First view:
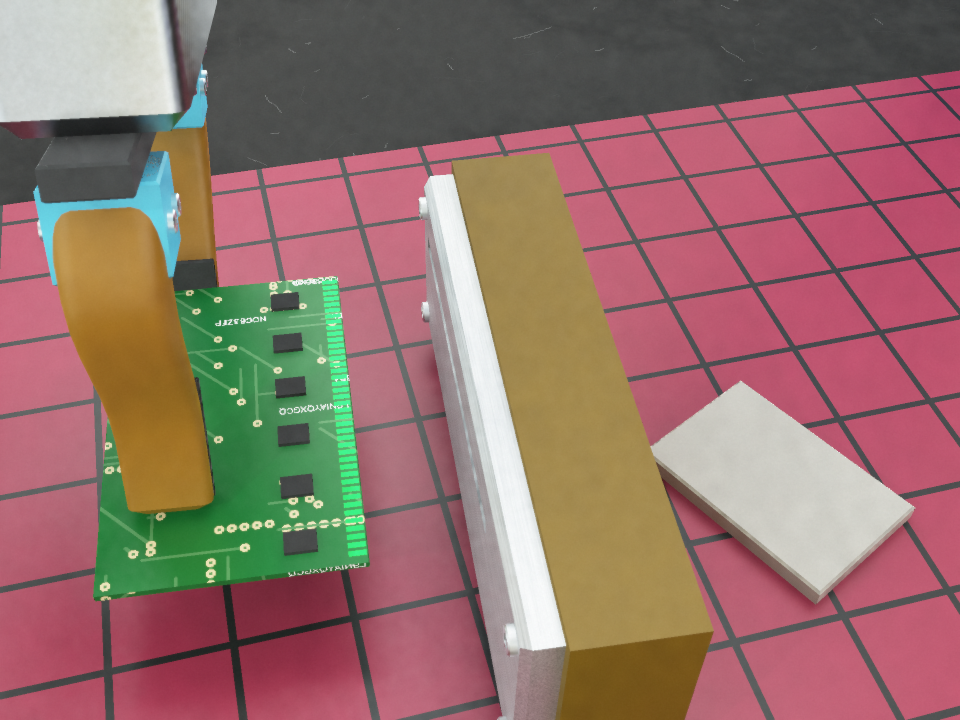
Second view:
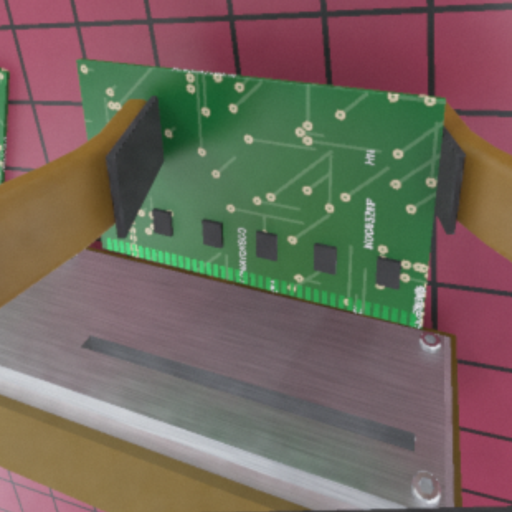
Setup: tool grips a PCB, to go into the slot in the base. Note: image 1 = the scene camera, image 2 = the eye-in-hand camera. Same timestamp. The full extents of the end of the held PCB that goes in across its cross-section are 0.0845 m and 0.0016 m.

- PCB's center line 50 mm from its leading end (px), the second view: [239, 93]
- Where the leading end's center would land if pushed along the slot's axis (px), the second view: [248, 354]
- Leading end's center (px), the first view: [352, 405]

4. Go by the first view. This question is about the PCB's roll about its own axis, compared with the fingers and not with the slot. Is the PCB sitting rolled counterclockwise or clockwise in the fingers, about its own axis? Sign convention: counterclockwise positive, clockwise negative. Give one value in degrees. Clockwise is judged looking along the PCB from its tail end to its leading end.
-19
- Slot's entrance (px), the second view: [232, 386]

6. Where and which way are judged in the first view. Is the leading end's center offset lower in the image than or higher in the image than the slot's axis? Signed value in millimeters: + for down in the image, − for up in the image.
+5.9

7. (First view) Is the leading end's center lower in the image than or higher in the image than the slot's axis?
Lower
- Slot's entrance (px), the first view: [453, 368]
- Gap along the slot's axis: 23.1 mm
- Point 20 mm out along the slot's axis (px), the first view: [363, 377]
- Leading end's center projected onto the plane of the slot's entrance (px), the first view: [453, 394]
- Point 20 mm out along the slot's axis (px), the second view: [229, 321]

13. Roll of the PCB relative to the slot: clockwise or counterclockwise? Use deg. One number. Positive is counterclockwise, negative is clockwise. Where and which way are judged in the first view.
-1
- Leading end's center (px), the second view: [246, 282]

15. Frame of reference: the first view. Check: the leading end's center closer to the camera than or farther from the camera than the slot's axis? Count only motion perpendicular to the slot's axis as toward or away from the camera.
Farther

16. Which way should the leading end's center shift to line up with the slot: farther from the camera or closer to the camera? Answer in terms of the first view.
Closer
